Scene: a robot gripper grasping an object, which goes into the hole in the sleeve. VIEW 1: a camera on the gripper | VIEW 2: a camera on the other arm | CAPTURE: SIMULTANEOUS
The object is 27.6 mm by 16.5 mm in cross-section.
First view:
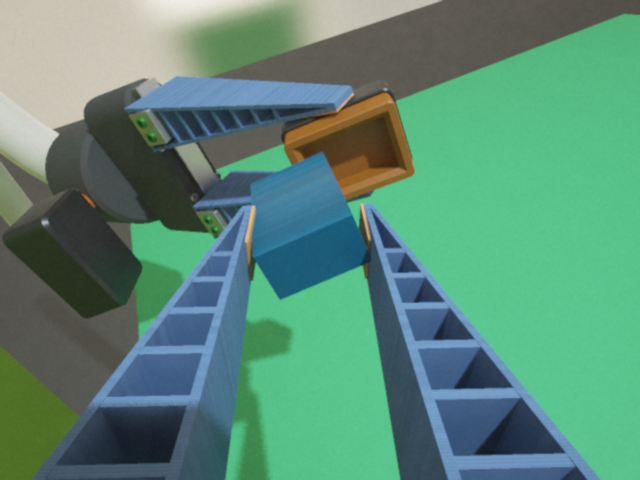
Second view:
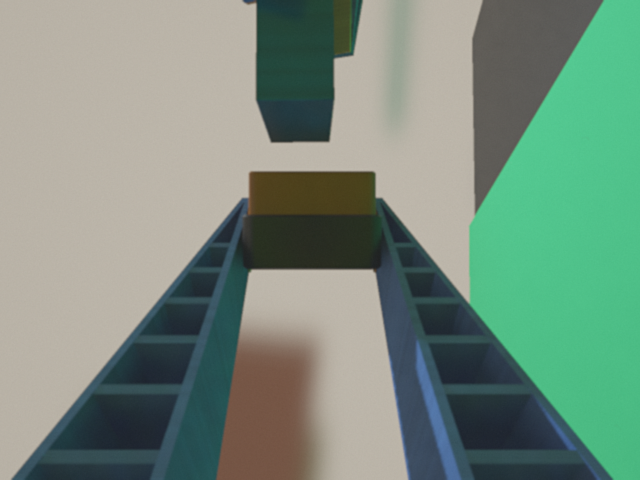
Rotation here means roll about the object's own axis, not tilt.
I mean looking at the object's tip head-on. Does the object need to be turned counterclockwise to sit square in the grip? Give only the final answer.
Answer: yes
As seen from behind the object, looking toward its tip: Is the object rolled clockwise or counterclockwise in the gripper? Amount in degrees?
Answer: 22.0 degrees counterclockwise
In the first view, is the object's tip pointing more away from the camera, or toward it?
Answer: away
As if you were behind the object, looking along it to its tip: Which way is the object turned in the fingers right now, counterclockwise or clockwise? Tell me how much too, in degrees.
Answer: 22.0 degrees counterclockwise
